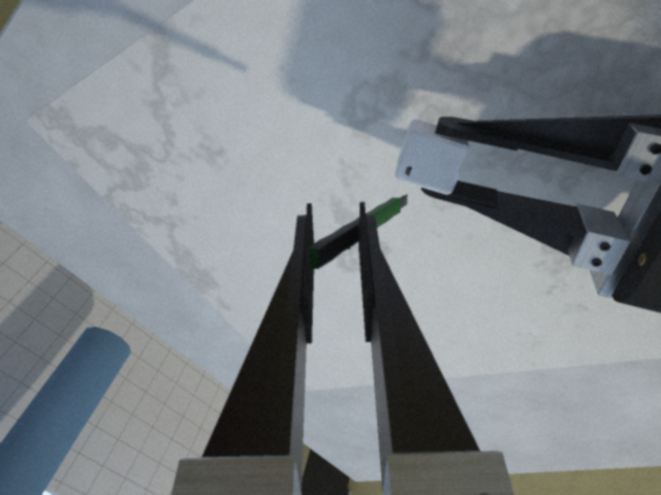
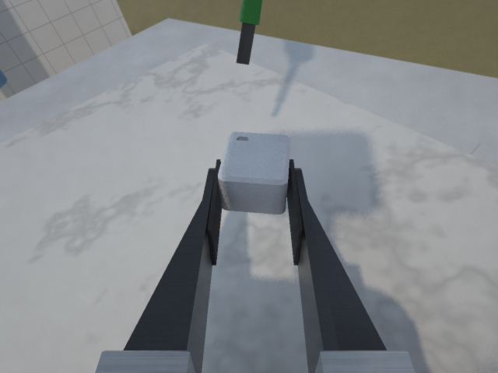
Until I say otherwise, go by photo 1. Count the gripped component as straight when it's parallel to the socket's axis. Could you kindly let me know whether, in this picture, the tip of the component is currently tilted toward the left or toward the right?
The tip is tilted toward the right.

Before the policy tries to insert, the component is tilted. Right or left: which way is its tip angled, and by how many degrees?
Right, 16 degrees

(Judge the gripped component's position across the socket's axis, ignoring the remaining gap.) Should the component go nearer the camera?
No

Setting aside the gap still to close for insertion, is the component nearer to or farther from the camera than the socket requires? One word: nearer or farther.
nearer

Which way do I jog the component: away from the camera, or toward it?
away

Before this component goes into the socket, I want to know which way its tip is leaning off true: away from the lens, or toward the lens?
Away from the lens

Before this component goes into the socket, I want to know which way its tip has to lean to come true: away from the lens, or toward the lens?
Toward the lens

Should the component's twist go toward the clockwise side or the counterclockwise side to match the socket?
clockwise
